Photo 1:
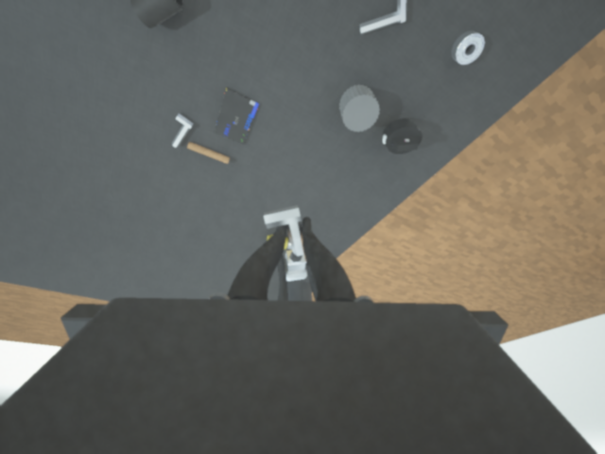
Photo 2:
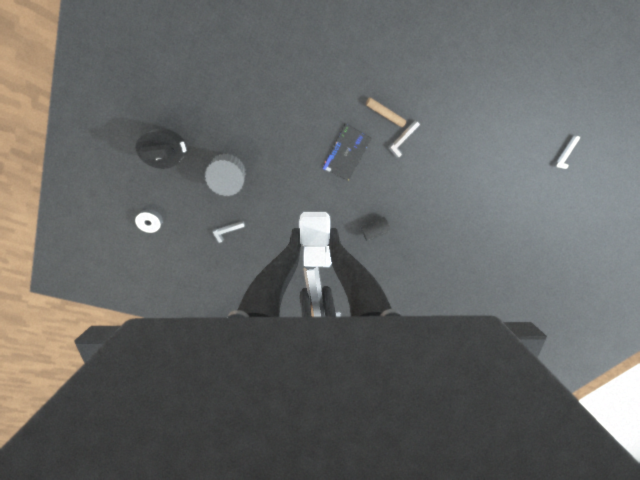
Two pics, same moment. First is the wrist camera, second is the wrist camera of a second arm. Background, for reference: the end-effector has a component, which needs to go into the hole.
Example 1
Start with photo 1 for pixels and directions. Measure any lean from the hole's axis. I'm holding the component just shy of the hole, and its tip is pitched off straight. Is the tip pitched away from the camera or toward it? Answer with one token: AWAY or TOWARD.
TOWARD
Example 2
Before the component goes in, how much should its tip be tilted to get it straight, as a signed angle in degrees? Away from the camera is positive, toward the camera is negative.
+3°
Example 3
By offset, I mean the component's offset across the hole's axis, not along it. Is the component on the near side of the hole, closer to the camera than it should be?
No
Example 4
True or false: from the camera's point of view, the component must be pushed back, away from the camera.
False
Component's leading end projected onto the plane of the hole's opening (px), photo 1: [299, 253]
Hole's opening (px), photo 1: [295, 256]
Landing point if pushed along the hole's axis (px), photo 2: [310, 261]
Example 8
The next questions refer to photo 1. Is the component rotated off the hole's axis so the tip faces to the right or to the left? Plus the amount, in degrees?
Right, 8°
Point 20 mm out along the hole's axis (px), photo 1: [296, 240]
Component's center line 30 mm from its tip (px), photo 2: [318, 314]
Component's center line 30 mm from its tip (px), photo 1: [292, 220]
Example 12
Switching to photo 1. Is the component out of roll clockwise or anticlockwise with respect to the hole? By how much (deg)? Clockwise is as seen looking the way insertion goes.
Anticlockwise, 2°
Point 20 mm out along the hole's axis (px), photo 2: [315, 297]
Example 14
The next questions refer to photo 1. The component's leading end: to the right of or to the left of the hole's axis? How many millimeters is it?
Right, 2 mm
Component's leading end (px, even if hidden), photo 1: [299, 250]
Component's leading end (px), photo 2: [310, 266]
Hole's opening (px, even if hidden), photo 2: [314, 262]
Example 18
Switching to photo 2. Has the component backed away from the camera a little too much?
Yes
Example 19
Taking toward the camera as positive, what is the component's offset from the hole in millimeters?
-2 mm
